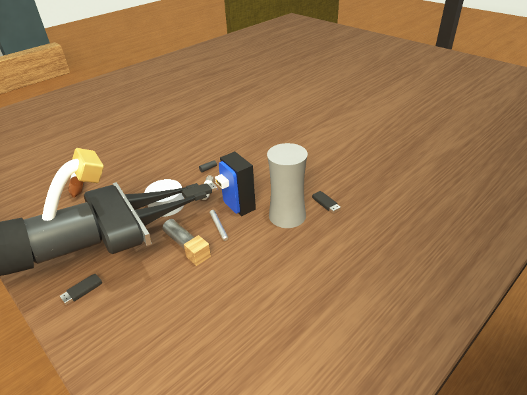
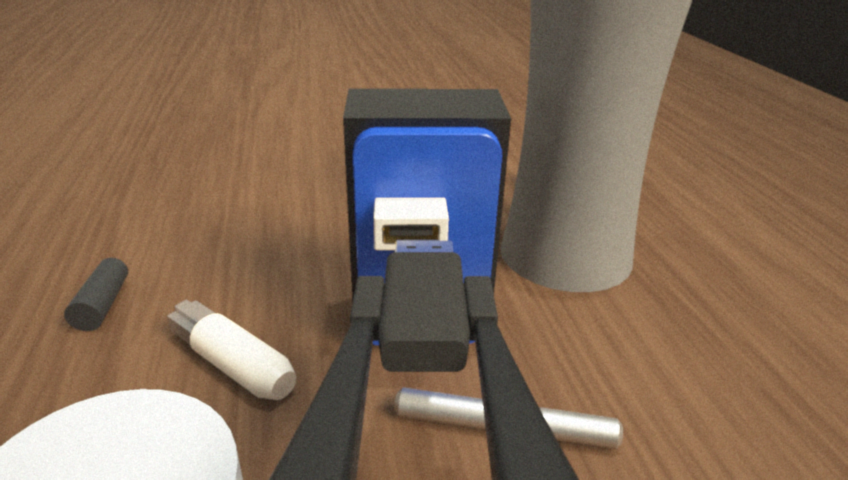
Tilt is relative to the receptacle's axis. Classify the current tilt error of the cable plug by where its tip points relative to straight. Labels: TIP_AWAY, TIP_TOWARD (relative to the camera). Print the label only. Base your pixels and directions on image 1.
TIP_AWAY

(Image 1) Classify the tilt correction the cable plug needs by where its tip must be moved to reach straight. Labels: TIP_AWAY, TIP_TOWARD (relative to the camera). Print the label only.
TIP_TOWARD

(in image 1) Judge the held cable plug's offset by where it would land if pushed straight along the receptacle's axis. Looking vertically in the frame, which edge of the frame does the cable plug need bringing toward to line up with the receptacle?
The top edge

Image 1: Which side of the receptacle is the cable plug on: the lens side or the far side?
the lens side

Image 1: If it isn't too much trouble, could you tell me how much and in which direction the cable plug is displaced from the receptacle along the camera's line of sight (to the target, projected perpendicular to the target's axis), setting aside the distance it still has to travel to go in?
2.6 mm toward the camera

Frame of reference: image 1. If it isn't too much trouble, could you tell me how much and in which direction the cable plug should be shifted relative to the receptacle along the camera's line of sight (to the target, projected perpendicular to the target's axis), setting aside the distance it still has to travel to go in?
2.6 mm away from the camera

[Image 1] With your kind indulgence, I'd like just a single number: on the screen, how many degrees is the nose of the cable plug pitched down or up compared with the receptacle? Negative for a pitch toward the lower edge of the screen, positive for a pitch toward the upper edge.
-6°
